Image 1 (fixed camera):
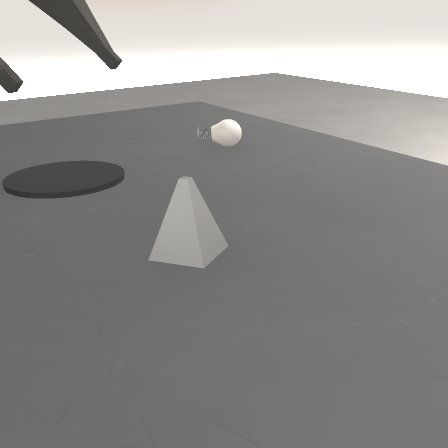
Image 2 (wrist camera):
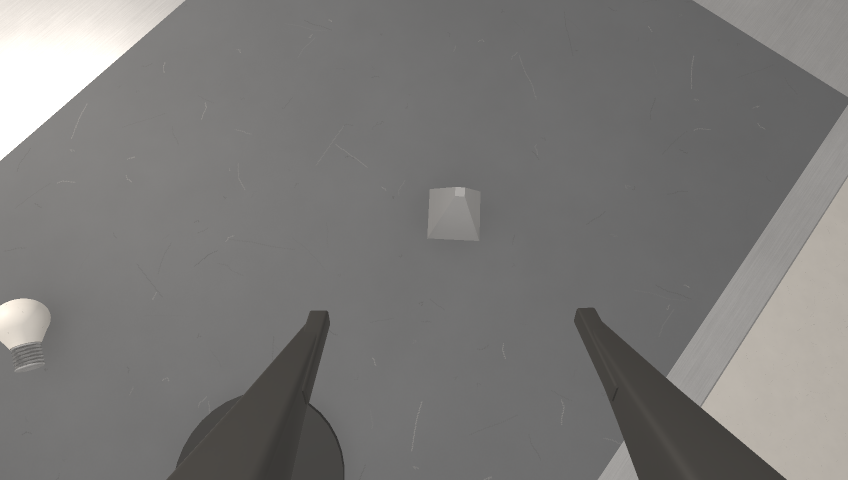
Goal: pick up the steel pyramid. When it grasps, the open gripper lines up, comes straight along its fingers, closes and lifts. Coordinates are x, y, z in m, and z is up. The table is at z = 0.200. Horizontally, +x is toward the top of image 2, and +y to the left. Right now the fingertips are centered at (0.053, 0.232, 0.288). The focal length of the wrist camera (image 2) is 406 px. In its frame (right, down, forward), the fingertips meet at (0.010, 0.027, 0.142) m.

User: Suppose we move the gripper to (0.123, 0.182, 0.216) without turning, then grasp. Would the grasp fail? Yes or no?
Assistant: Yes
